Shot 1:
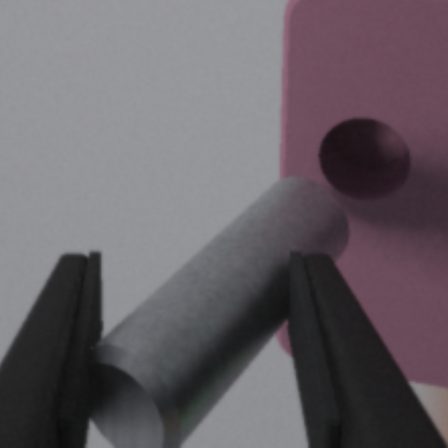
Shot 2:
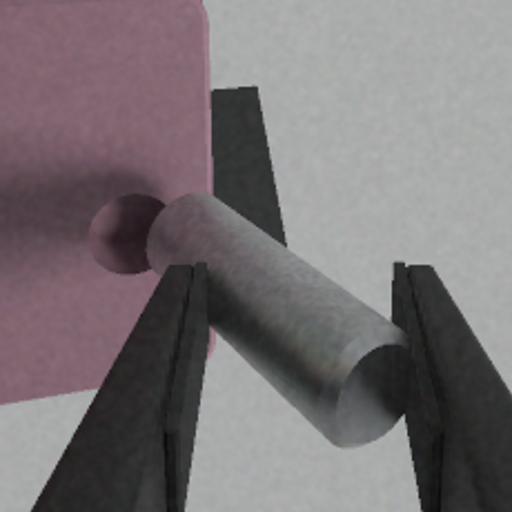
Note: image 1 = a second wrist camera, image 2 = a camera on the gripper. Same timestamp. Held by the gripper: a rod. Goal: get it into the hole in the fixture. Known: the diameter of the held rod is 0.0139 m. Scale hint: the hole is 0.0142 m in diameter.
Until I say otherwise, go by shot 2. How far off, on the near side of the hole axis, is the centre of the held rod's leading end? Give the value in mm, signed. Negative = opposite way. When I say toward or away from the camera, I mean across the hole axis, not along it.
4
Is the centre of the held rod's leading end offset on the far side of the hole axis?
No
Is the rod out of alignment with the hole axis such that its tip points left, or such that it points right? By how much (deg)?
Left, 20 degrees
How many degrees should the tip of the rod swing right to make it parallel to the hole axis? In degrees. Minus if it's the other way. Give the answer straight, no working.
20
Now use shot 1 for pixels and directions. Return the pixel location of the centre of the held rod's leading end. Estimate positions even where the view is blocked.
(309,216)
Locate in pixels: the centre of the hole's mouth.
(364,159)
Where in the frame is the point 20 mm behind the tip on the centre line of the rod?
(240,287)
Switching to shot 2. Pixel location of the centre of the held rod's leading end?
(184,233)
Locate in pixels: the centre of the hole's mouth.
(132,234)
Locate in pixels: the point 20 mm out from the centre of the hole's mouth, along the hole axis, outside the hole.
(144,303)
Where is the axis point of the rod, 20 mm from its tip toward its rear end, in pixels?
(255,292)
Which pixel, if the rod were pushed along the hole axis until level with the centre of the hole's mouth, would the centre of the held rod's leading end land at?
(175,202)
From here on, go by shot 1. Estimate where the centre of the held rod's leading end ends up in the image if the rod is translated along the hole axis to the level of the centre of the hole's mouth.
(317,181)
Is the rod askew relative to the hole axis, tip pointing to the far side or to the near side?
Near side
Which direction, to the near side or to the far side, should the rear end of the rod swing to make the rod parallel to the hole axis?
Near side
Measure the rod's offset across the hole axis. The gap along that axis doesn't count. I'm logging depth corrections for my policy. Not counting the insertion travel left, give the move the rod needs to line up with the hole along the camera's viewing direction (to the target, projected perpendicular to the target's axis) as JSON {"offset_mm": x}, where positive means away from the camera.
{"offset_mm": -6}
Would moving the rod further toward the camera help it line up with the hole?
Yes
